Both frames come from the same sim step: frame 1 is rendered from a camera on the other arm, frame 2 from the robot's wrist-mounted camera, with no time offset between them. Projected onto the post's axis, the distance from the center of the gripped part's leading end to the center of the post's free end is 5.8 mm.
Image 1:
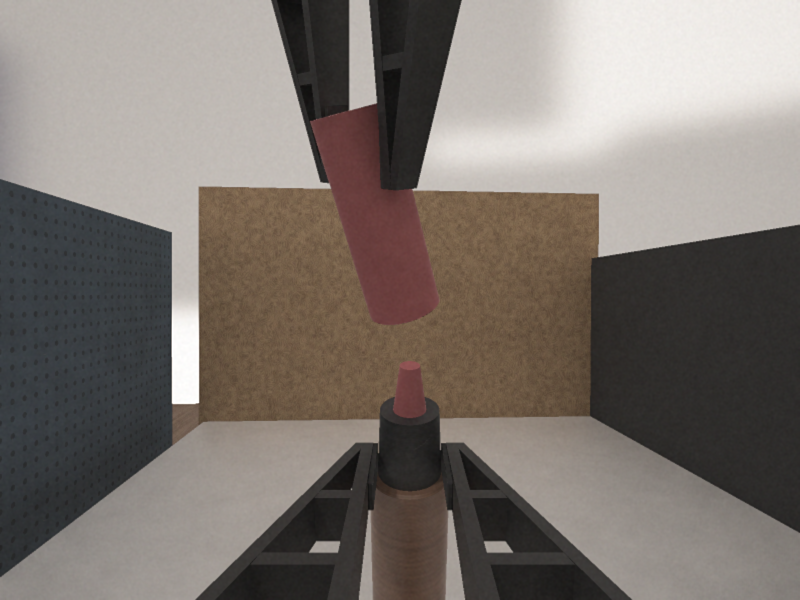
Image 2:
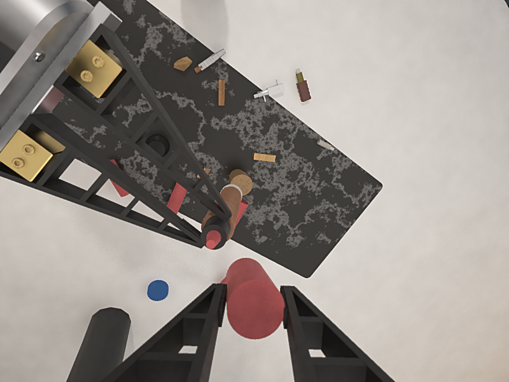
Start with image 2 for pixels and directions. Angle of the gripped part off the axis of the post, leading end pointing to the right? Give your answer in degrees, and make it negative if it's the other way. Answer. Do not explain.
-2
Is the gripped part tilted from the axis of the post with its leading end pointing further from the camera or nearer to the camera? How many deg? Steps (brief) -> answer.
Leading end at [245, 277]
30 mm back along its center line: [251, 293]
If it were straight, that would be at [243, 313]
The difference has a component of 19.5 px nearer to the camera
At about 2.53 px/mm, that's 19.5 / 2.53 = 7.7 mm
Its rear end leans asin(7.7 / 30) = 15° that way, so its leading end points further from the camera
=> 15 degrees further
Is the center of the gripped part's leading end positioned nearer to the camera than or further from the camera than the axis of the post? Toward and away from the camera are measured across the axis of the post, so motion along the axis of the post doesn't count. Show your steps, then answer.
Image 2: leading end at [245, 277], post at [210, 244]
Image 1: leading end at [404, 308], post at [409, 365]
Let g be the gap along the axis, d the offset away from image 2's camera, and s the offset to the right in image 2
s ≈ 19.2 mm
In image 2 it looks 7.9 mm out along the axis: 0.36 g + 0.92 d - 0.16 s = 7.9
In image 1 it looks 14.4 mm out along the axis: 0.9 g + 0.22 d + 0.37 s = 14.4
Solving: g = 5.7 mm, d = 9.7 mm
=> further
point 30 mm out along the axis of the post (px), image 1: [410, 226]
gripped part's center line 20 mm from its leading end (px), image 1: [384, 234]
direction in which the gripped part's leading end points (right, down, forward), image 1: [0.24, 0.89, 0.38]
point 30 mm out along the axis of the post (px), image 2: [199, 271]
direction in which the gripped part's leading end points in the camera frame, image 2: [-0.10, 0.07, 0.99]
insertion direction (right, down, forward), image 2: [-0.01, -0.17, 0.99]
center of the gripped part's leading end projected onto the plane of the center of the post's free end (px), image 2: [246, 271]
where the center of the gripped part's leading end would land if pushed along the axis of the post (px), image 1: [404, 329]
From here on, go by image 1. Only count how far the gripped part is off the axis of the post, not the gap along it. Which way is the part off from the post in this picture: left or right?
left
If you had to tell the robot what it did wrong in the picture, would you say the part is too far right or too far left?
I'd say it's too far left.
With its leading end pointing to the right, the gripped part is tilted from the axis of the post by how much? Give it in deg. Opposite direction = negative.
14
